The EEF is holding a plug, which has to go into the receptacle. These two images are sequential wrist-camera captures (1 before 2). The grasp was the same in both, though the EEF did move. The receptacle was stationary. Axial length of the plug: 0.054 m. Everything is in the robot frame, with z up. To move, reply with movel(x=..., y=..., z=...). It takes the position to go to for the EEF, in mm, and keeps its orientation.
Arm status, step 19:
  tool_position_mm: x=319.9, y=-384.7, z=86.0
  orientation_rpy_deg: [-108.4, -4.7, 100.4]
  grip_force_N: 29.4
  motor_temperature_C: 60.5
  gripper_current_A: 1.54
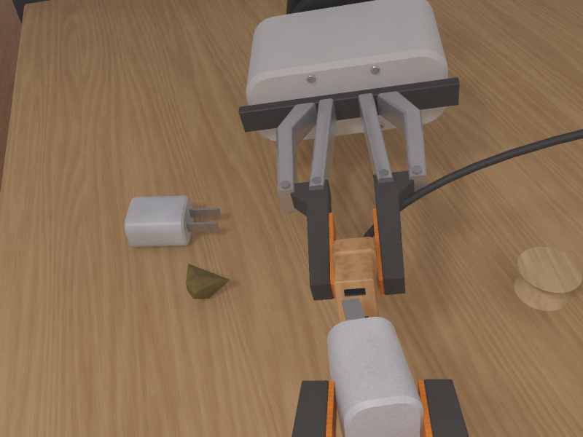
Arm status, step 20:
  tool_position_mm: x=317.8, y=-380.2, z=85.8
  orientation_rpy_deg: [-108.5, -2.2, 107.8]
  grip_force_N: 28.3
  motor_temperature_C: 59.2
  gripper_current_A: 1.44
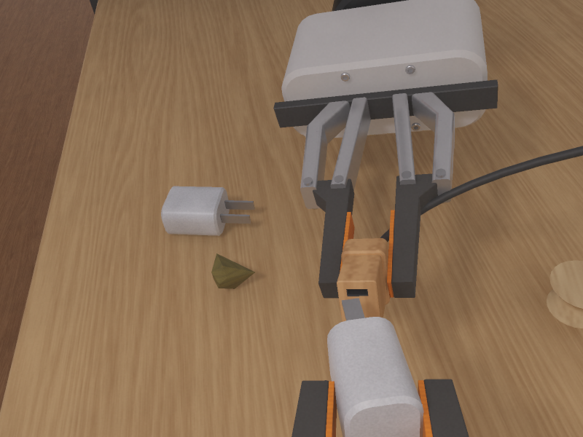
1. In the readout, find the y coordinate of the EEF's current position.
-380.2

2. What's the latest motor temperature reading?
59.2 C

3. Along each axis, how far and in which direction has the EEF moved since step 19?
x=-2.1, y=4.5, z=-0.2
